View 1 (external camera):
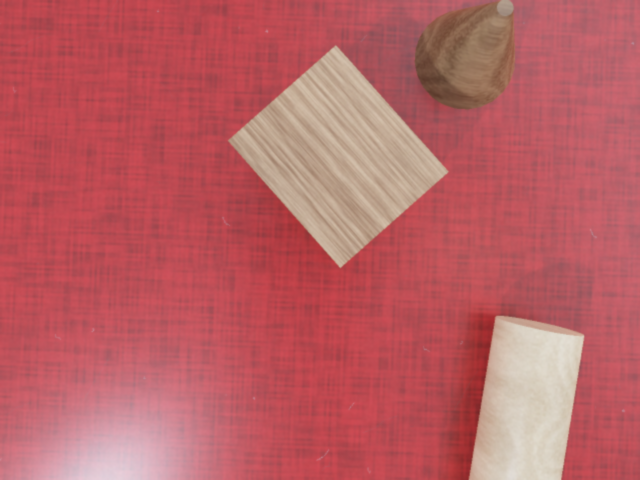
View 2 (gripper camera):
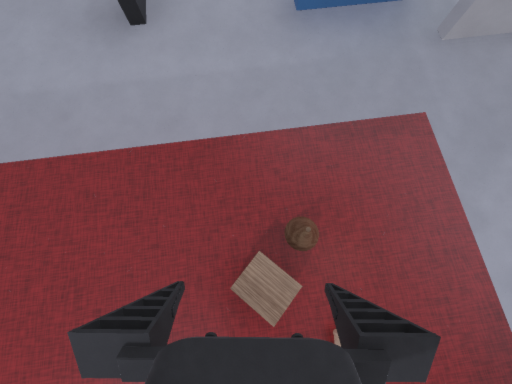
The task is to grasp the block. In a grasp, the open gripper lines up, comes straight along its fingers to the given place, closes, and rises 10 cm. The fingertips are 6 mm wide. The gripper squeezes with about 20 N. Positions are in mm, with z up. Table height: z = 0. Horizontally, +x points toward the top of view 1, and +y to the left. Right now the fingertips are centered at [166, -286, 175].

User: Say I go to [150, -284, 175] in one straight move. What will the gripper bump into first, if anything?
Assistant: Nothing
